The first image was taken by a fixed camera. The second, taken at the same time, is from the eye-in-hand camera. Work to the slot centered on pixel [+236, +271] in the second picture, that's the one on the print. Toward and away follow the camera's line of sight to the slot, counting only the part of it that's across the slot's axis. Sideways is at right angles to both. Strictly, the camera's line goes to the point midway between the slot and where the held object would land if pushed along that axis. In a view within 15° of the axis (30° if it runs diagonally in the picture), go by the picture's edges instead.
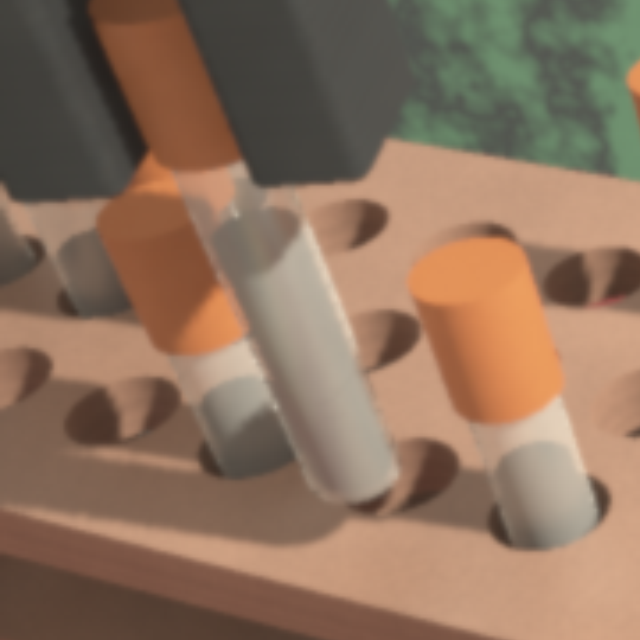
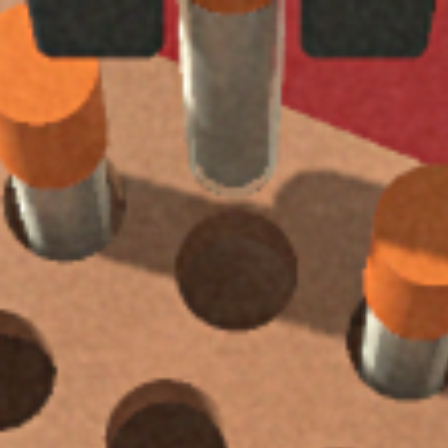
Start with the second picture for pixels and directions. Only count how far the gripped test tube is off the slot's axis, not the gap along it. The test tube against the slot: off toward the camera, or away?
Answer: away
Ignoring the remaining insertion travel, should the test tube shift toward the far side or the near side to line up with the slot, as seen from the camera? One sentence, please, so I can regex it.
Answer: It should shift toward the near side.
